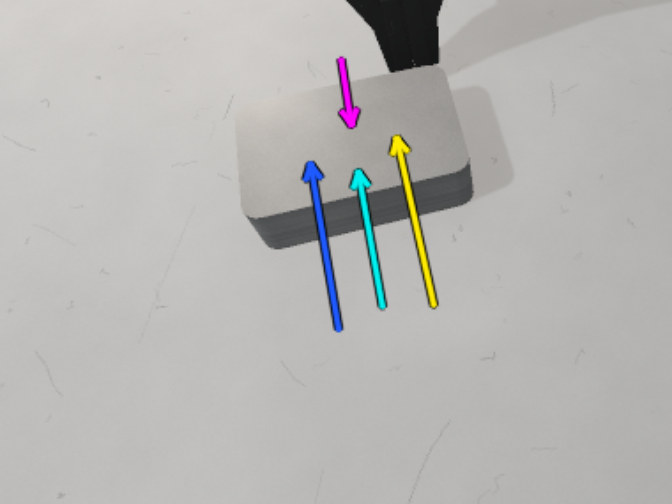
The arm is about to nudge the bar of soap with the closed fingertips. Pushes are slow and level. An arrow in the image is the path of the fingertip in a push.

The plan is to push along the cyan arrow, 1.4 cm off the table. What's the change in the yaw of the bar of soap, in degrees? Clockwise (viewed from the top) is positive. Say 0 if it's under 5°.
0
